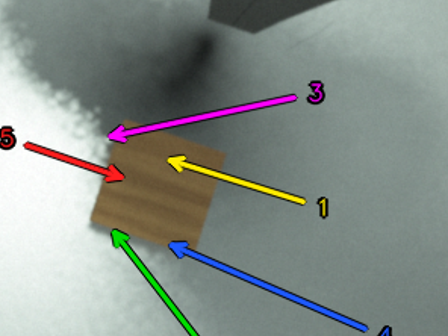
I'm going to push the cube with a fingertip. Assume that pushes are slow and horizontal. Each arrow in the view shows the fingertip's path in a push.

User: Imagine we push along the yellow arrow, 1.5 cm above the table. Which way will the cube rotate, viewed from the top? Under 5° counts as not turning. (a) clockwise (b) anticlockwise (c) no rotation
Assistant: b
